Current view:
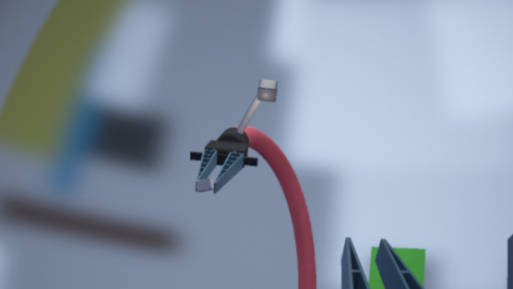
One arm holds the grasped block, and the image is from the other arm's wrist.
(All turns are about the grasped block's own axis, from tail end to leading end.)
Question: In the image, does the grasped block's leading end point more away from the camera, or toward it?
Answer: Toward
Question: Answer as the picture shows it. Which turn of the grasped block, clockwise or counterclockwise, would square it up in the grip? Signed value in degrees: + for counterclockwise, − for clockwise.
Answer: -18
